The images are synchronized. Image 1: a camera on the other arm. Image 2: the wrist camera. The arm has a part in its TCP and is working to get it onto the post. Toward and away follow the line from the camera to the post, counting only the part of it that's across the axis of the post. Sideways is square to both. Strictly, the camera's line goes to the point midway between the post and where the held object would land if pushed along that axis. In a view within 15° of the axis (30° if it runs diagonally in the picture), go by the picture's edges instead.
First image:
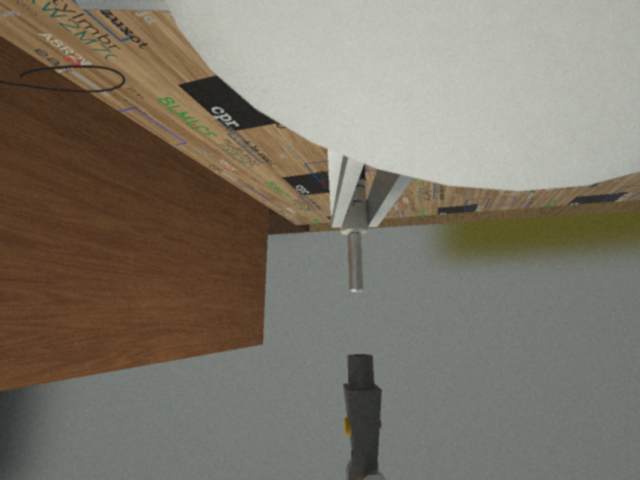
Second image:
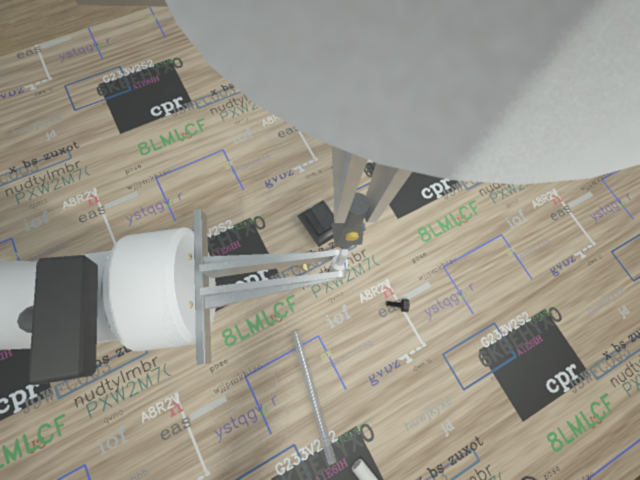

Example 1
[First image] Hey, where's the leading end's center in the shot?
(360, 355)
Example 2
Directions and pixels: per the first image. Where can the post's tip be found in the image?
(356, 291)
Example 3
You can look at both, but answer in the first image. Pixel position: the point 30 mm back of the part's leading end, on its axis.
(363, 438)
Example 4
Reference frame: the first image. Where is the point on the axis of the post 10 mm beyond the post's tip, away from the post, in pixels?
(357, 315)
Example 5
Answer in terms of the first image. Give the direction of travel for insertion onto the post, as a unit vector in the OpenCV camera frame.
[-0.01, -0.98, 0.20]
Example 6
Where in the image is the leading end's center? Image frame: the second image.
(344, 241)
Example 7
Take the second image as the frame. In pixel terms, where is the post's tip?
(344, 252)
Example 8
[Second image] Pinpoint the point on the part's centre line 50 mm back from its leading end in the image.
(357, 205)
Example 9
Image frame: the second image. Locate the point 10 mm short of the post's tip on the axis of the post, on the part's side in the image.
(347, 248)
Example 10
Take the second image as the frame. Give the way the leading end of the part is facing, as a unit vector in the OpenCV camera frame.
[-0.03, 0.30, 0.95]
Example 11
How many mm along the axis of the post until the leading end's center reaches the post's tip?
25.3 mm
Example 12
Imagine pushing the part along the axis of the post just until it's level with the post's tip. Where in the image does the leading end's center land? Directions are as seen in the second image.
(339, 253)
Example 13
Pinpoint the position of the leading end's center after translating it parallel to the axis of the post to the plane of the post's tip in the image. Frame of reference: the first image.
(357, 291)
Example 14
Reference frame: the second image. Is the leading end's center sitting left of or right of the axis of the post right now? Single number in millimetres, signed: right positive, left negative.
-3.1
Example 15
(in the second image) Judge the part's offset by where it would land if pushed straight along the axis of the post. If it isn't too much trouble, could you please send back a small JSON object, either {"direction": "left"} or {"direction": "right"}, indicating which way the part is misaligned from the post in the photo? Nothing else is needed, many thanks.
{"direction": "left"}
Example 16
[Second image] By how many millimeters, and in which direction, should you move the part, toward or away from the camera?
2.0 mm away from the camera
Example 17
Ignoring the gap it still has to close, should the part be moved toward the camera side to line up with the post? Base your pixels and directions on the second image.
No
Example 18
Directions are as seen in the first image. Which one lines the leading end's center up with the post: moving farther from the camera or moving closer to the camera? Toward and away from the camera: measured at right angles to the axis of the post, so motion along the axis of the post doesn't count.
farther
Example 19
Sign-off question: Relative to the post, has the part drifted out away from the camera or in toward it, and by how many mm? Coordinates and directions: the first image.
In toward the camera, 3.6 mm
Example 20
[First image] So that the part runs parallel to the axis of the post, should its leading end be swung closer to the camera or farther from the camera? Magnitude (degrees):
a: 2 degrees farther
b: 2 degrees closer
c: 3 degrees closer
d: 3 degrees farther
b
